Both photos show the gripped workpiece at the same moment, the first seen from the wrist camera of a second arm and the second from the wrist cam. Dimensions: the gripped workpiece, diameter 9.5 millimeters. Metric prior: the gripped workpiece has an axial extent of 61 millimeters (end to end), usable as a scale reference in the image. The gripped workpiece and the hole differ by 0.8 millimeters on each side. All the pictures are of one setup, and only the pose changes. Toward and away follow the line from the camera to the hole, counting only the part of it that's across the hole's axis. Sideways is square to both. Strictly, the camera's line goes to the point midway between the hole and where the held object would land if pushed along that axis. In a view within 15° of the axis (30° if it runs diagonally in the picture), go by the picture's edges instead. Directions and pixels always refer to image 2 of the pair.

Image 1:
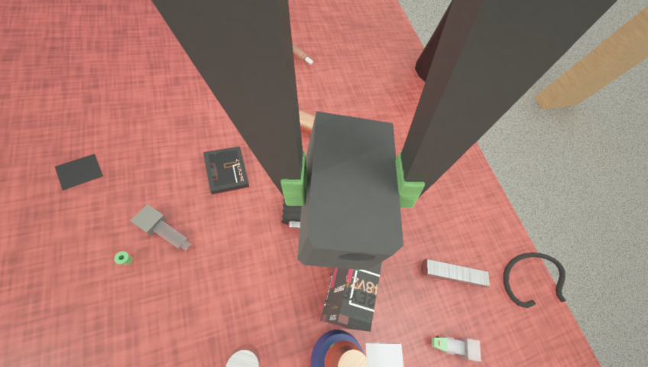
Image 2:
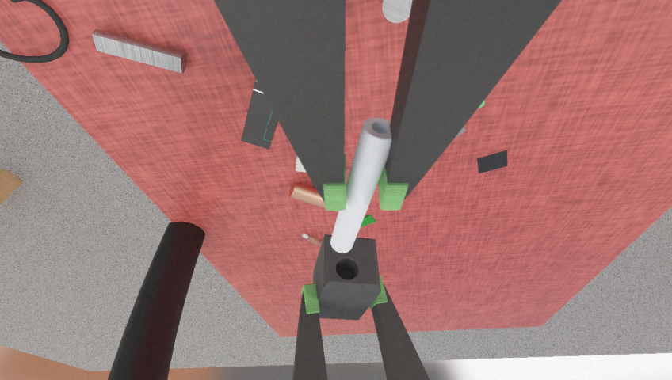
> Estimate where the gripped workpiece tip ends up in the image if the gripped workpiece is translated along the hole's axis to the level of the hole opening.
(332, 266)
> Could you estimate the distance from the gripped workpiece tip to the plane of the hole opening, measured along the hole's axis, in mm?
22 mm

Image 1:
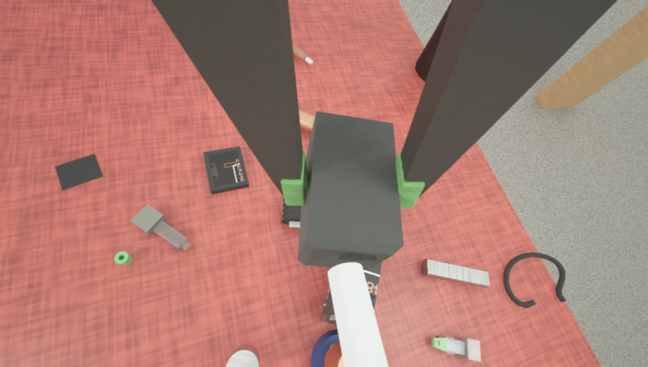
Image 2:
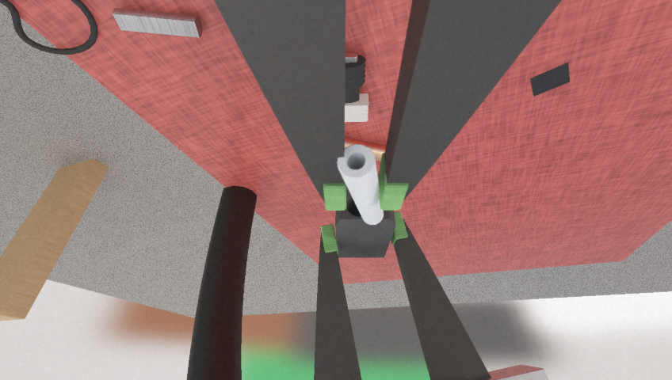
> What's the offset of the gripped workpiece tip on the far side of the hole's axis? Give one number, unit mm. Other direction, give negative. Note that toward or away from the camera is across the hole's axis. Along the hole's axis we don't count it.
-6
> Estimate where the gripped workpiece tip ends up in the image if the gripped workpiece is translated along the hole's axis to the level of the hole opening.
(371, 219)
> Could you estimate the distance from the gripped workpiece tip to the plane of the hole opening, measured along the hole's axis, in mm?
5 mm

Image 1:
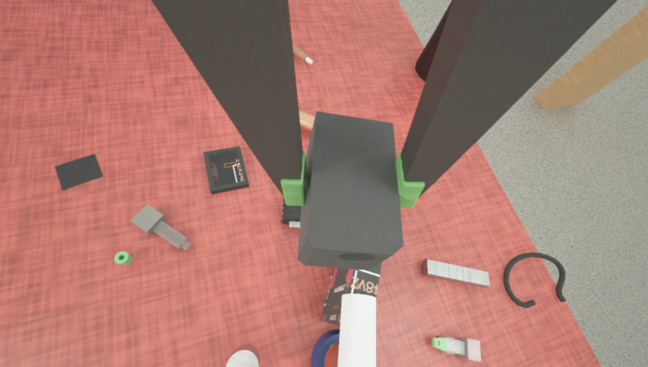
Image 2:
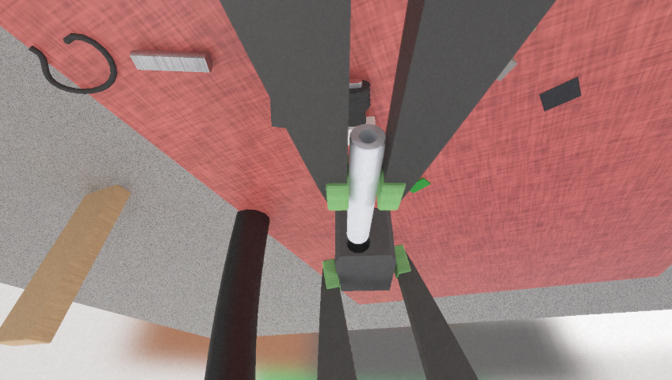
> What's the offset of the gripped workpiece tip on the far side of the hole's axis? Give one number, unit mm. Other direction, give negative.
-2
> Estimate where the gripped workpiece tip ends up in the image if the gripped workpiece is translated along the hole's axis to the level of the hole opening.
(358, 244)
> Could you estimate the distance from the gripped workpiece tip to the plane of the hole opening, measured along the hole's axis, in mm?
11 mm

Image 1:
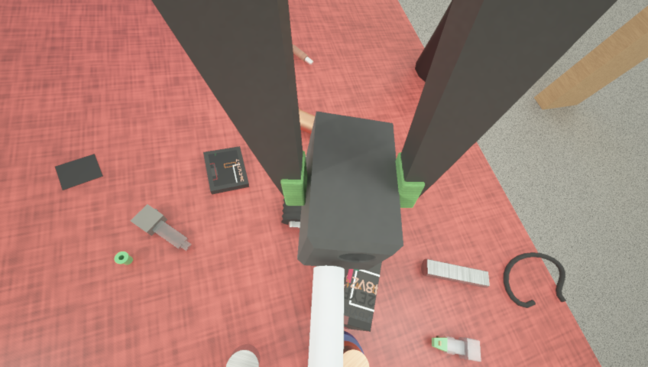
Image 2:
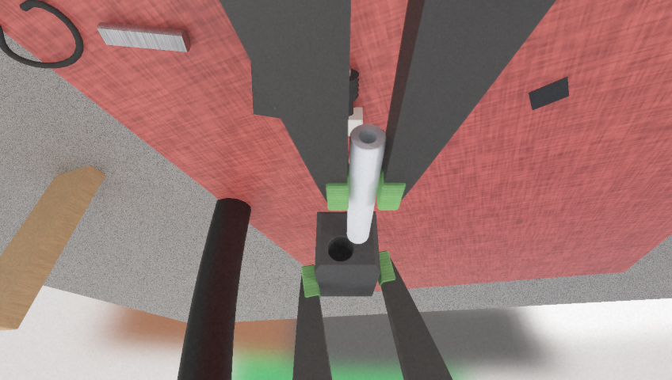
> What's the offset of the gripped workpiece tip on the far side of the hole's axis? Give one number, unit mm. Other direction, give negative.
6
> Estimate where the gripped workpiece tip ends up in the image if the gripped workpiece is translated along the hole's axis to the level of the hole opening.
(357, 236)
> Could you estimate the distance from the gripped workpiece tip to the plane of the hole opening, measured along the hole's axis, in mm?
3 mm
